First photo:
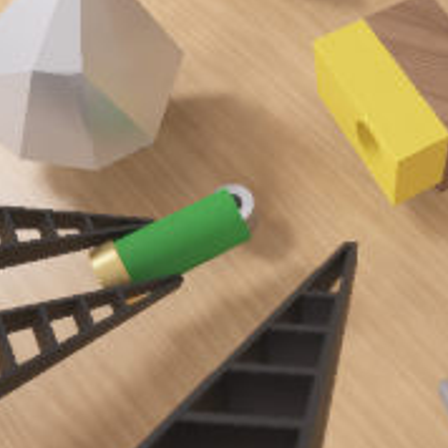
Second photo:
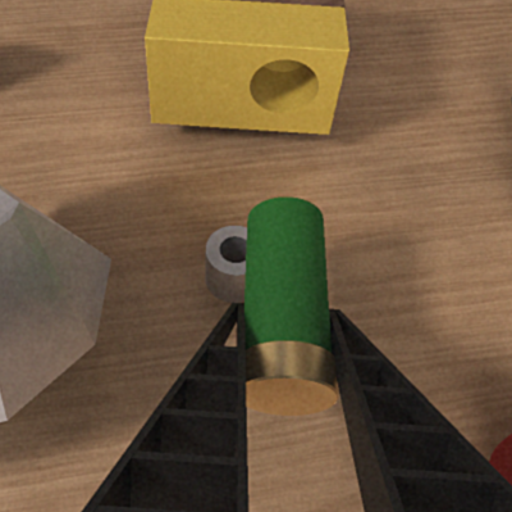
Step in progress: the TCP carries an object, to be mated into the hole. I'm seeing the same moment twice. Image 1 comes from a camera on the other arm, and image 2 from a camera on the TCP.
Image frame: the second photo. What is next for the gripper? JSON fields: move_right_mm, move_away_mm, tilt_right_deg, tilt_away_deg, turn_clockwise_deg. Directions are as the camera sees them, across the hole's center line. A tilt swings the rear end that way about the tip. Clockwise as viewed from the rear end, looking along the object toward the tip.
{"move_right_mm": 0.1, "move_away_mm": -0.1, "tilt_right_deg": 0, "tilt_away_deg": 0, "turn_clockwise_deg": 0}
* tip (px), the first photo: x=238, y=213
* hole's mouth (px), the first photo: x=370, y=147
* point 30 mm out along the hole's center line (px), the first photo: x=307, y=178
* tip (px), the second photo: x=285, y=220
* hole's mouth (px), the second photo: x=284, y=87
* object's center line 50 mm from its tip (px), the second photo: x=287, y=379
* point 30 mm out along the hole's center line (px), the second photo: x=284, y=146
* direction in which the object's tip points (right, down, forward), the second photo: [0.05, -0.78, 0.62]
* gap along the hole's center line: 61.0 mm
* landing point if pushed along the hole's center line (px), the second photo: x=283, y=87
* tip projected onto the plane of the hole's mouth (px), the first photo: x=370, y=147
